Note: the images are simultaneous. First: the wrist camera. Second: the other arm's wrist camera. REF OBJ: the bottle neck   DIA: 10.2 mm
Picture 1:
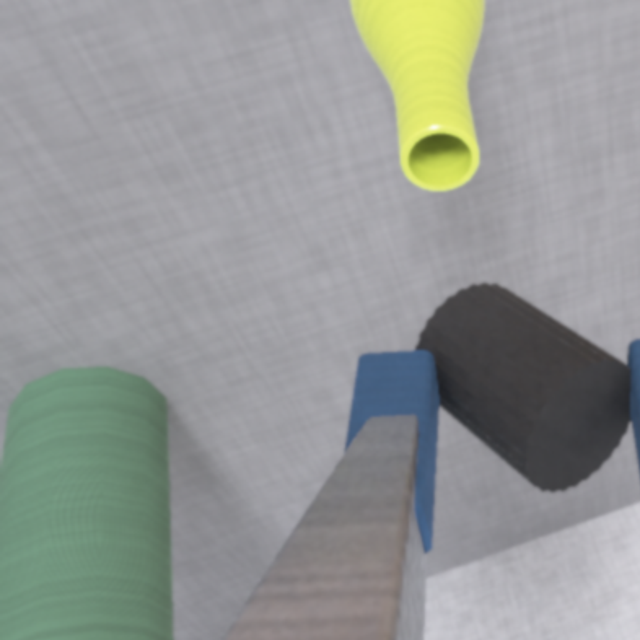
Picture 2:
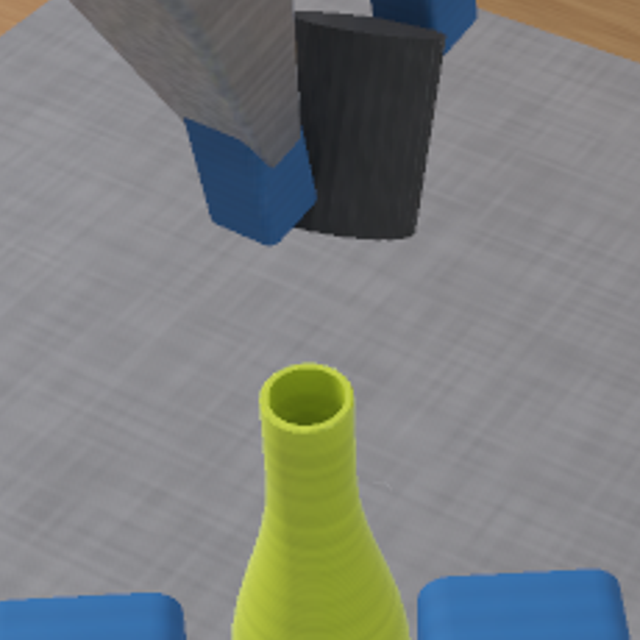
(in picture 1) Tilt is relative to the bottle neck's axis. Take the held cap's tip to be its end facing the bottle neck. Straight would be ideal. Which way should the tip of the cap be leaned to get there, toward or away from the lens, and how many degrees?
Toward the lens, 11°

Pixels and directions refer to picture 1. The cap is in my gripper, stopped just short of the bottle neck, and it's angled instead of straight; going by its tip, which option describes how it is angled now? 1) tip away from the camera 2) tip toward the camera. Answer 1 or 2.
1

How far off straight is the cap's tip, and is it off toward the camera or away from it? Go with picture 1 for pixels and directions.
11°, away from the camera

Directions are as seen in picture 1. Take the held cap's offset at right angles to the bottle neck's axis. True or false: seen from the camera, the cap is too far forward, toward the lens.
False

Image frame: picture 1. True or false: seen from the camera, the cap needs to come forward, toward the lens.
True

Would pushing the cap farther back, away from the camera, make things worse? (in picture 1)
Yes

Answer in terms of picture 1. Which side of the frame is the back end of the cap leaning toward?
Right

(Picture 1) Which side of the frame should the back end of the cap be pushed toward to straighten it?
Left
